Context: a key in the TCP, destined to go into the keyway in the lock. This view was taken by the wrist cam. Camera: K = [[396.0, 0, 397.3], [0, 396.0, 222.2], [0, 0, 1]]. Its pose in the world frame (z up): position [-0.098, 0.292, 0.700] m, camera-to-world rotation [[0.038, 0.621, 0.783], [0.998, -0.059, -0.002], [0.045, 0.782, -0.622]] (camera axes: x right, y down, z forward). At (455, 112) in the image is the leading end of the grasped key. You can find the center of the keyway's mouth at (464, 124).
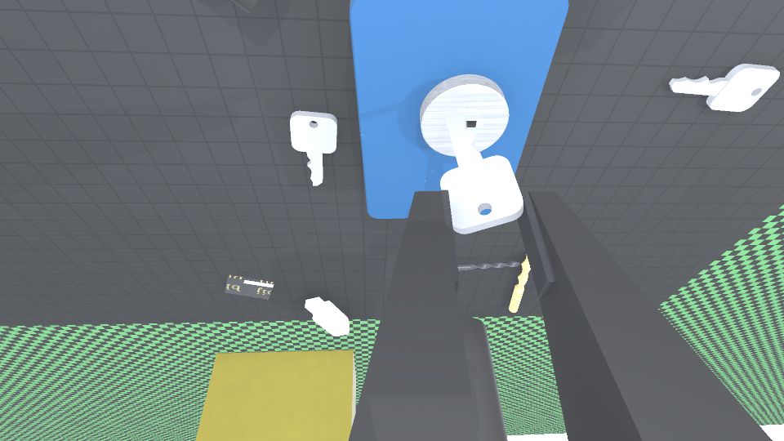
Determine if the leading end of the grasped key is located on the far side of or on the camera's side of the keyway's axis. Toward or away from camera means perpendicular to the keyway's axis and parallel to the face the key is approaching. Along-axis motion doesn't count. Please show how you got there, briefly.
Tip at (455, 112), keyway at (464, 124)
Gap along the axis ≈ 3.6 mm
Pushed straight in, it lands at (454, 106)
Its miss has a component of 20.4 px towards the camera
Scale that way ≈ 2.32 px/mm
Offset = 20.4 / 2.32 = 8.8 mm
Answer: camera's side

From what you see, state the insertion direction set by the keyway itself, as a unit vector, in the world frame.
[0.00, 0.00, -1.00]

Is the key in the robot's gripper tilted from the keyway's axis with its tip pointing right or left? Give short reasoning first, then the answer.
Tip at (455, 112)
30 mm back along its center line: (476, 182)
If it were straight, that would be at (469, 175)
The difference has a component of 5.2 px right
At about 3.5 px/mm, that's 5.2 / 3.5 = 1.5 mm
Its tail end leans asin(1.5 / 30) = 3° that way, so its tip points left
Answer: left

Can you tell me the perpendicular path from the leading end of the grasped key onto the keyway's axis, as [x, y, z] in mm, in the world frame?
[7.9, 4.3, 0.0]

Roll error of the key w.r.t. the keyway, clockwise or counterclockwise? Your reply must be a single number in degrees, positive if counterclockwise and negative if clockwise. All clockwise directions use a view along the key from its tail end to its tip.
21

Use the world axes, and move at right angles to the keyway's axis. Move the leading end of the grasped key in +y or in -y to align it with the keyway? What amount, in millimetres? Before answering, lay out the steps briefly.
Move right ≈ 2.1 mm, along [-0.26, 0.96, 0.00]
Move away from the camera ≈ 8.8 mm, along [0.96, 0.26, 0.00]
y: 2.1 × 0.96 + 8.8 × 0.26 = 4.3 mm
Answer: 4.3 mm +y

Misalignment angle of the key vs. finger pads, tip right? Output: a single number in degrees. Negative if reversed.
-7

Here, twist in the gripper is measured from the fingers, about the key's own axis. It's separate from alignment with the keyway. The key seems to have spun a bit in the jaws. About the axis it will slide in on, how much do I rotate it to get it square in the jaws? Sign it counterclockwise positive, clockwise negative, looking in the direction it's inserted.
-20°

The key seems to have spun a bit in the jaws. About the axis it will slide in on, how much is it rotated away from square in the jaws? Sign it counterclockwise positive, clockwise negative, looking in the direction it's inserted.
20°

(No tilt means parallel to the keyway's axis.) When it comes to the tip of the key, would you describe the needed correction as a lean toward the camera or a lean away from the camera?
Away

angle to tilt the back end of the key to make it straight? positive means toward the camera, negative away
+7°

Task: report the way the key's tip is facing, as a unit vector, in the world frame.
[-0.11, -0.08, -0.99]

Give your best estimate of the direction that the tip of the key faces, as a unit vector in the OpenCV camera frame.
[-0.13, -0.84, 0.53]

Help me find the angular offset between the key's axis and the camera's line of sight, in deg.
45

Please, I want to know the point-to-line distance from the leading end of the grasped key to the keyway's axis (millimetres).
9.0
